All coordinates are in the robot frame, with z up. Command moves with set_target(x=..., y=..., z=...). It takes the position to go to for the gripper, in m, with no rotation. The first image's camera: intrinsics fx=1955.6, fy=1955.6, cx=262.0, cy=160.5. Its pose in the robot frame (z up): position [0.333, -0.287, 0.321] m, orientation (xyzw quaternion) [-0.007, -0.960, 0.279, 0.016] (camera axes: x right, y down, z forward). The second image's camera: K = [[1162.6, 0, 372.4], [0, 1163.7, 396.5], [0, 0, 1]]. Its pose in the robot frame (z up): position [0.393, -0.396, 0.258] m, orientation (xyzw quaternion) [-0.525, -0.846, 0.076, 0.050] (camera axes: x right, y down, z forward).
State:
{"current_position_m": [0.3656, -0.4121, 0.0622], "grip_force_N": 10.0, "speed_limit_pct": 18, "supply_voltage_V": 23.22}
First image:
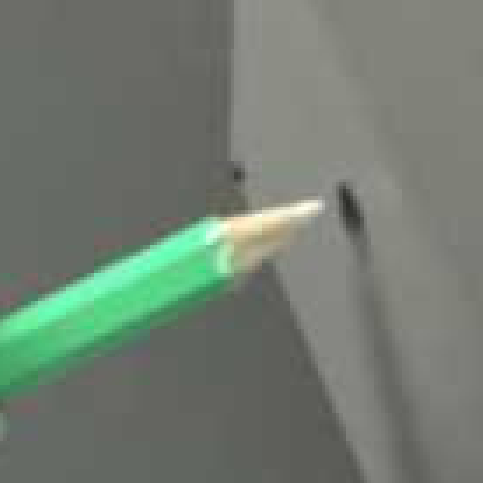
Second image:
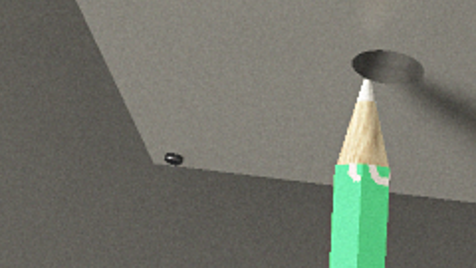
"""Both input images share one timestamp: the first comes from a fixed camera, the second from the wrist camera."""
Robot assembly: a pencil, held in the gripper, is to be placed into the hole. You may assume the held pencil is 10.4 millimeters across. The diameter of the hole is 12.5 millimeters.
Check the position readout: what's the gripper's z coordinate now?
0.0622
